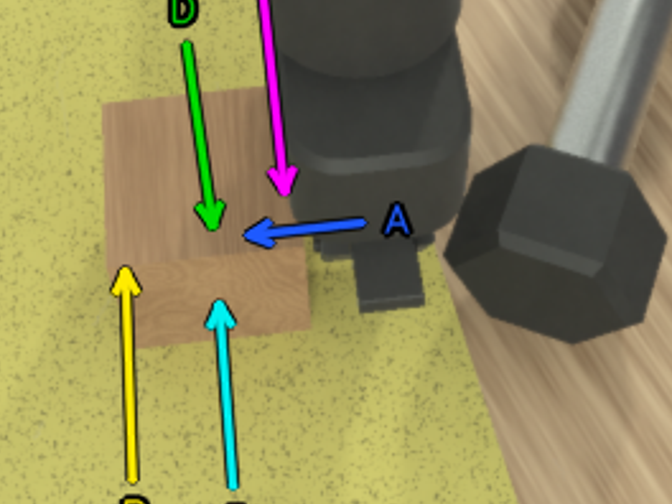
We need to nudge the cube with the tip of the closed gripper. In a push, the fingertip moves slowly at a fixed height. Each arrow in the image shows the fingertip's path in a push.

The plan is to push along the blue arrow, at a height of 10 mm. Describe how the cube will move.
It slides along with almost no turn.
